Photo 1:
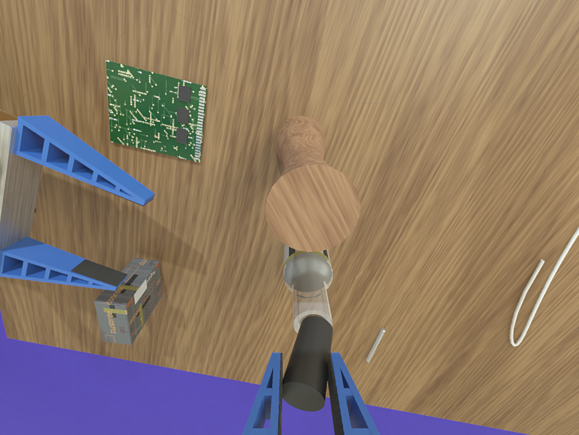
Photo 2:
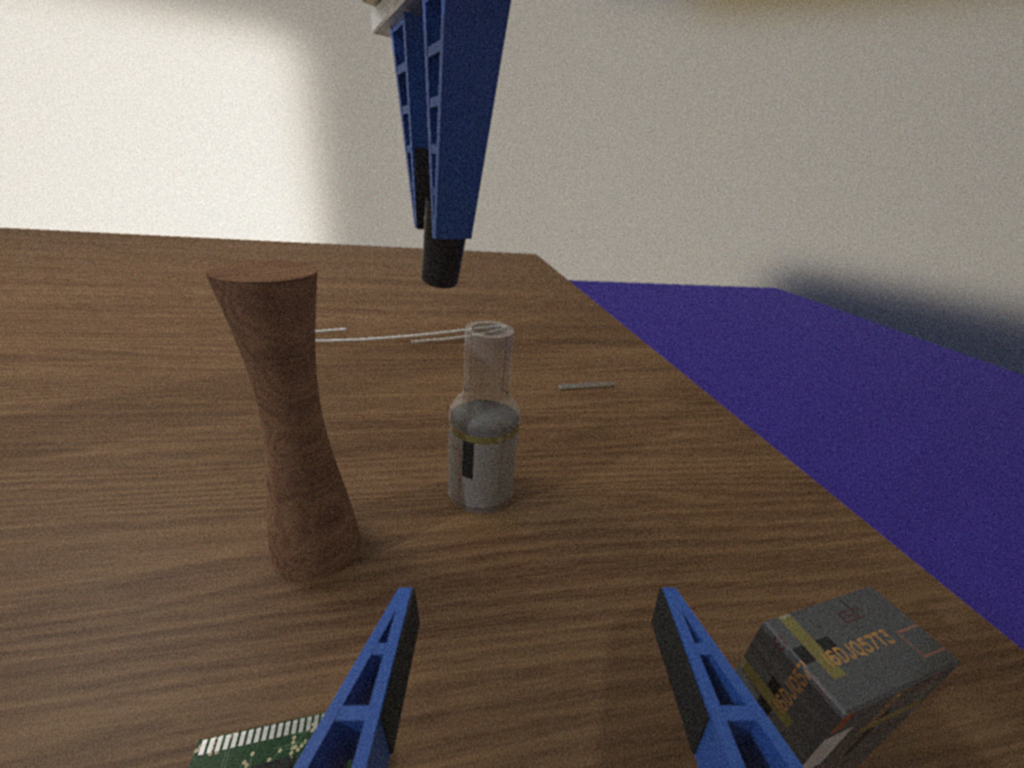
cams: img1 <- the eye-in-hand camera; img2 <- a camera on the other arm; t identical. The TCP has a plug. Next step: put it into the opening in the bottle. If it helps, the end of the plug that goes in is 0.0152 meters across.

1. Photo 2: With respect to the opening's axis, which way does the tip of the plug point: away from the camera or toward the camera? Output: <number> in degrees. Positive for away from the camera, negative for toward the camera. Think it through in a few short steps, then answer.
If it were straight, the plug would be seen about 76° from end-on
It's seen about 63° from end-on
Its back end leans 76 - 63 = 13° toward the camera, so its tip points away from the camera
Answer: 13
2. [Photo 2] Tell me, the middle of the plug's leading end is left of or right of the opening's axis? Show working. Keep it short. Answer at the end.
Tip at (439, 279), opening at (489, 329)
Gap along the axis ≈ 23.3 mm
Pushed straight in, it lands at (439, 334)
Its miss has a component of 49.7 px left
Scale that way ≈ 2.32 px/mm
Offset = 49.7 / 2.32 = 21.4 mm
Answer: Left
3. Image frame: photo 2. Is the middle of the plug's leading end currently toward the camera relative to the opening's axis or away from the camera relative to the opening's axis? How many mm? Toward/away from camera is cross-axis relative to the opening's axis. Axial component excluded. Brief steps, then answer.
Photo 2: tip at (439, 279), opening at (489, 329)
Photo 1: tip at (316, 328), opening at (312, 324)
Let g be the gap along the axis, d the offset away from photo 2's camera, and s the offset to the right in photo 2
s ≈ -21.4 mm
In photo 2 it looks 18.1 mm out along the axis: 0.94 g + 0.34 d + 0.02 s = 18.1
In photo 1 it looks 1.6 mm across the axis (right is positive): 0.88 d - 0.48 s = 1.6
Solving: g = 23.3 mm, d = -9.9 mm
Answer: Toward, 9.9 mm
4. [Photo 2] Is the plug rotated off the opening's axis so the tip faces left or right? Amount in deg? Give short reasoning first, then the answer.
Tip at (439, 279)
10 mm back along its center line: (442, 255)
If it were straight, that would be at (439, 253)
The difference has a component of 3.2 px right
At about 2.67 px/mm, that's 3.2 / 2.67 = 1.2 mm
Its back end leans asin(1.2 / 10) = 7° that way, so its tip points left
Answer: Left, 7°
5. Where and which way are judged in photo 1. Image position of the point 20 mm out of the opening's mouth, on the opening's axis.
(316, 357)
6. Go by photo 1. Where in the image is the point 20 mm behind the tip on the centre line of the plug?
(307, 370)
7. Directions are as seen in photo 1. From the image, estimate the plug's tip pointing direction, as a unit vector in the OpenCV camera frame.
[0.26, -0.45, 0.85]
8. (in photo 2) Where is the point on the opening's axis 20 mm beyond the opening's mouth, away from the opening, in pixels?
(492, 284)
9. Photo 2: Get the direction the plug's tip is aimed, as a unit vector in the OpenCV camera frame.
[-0.22, 0.74, 0.63]
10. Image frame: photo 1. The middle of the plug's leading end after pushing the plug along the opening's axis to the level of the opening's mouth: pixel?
(312, 292)
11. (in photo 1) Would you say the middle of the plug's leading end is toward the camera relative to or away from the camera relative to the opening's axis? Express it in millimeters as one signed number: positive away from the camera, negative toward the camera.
-23.5
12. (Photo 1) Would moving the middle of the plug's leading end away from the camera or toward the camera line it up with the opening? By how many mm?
Away, 23.5 mm
